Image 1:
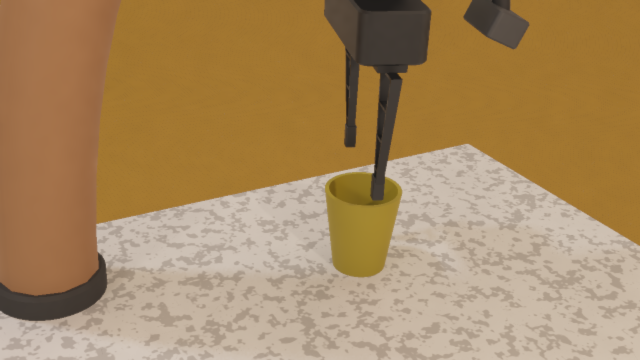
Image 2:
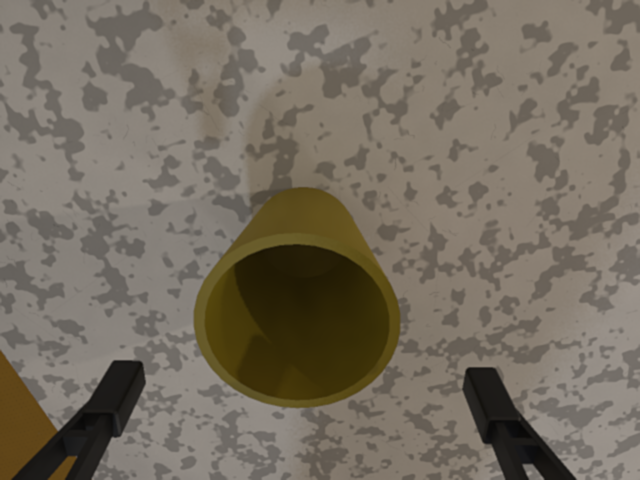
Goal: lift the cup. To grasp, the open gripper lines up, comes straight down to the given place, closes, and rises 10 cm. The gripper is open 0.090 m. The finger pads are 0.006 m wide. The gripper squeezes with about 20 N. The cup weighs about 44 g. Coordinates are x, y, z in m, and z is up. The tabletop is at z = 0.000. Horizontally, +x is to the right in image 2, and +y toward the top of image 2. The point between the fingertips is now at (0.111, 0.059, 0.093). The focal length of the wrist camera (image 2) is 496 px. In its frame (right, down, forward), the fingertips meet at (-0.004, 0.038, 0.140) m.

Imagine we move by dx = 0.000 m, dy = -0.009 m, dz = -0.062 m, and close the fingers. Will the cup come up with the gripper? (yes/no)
yes
